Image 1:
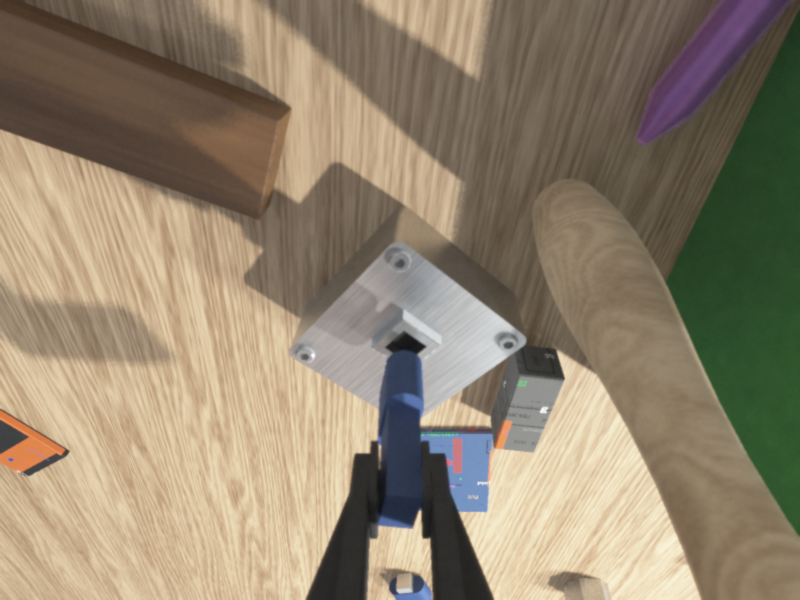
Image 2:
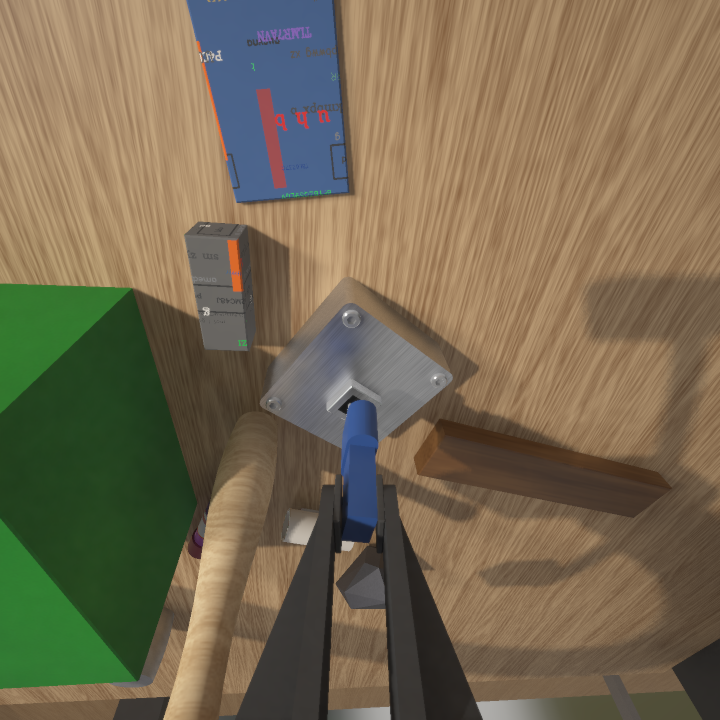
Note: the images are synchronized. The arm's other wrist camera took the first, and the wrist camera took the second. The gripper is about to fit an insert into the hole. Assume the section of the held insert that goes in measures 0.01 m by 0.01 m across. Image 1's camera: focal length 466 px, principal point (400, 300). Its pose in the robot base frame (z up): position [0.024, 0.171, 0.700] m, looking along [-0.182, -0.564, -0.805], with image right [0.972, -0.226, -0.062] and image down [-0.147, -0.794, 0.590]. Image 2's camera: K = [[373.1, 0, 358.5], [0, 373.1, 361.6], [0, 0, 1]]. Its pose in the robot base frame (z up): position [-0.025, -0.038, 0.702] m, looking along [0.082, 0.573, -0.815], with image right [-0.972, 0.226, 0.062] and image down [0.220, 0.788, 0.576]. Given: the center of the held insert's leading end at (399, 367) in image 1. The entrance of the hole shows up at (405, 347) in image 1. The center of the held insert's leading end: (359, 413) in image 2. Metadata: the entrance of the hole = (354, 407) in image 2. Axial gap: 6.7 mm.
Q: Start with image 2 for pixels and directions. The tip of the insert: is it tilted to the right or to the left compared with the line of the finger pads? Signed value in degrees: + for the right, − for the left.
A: 0

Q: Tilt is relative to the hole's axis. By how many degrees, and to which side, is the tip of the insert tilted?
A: 4° to the right

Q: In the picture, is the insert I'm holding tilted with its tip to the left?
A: No

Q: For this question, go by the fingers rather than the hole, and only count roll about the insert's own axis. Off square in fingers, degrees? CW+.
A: +10°

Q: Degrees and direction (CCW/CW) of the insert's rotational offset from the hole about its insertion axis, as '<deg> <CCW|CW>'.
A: 30 CCW

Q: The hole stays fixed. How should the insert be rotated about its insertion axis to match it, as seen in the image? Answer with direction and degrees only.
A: clockwise 30 degrees

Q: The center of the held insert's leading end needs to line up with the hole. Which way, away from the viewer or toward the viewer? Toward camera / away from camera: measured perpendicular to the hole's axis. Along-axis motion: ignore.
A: Away
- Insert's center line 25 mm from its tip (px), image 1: (399, 428)
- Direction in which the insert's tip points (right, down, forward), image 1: [0.00, -0.58, 0.81]
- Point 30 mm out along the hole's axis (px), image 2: (358, 463)
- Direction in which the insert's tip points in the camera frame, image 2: [0.00, -0.58, 0.81]
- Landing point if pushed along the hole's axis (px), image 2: (358, 402)
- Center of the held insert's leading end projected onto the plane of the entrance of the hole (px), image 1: (401, 353)
